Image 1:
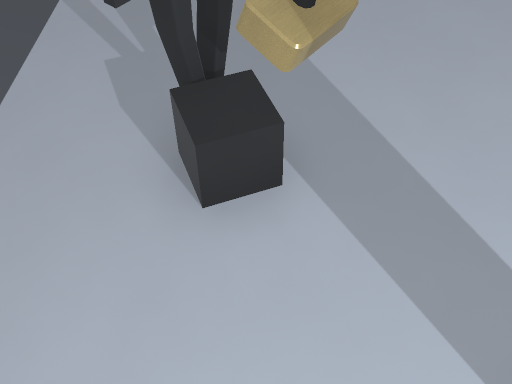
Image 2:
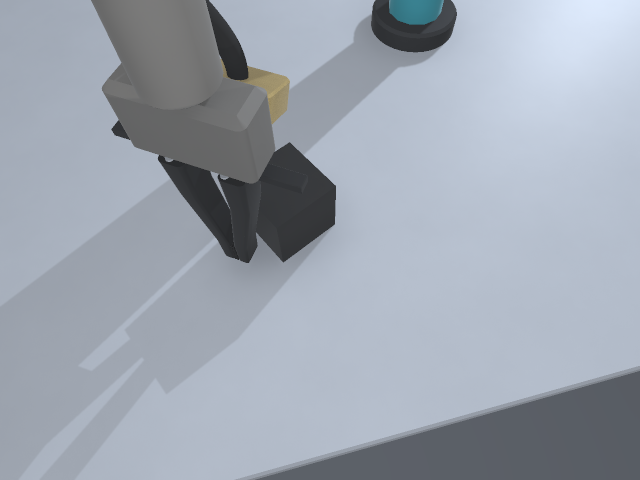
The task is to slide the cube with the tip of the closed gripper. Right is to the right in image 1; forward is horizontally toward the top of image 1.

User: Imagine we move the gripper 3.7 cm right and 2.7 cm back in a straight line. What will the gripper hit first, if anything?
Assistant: The cube
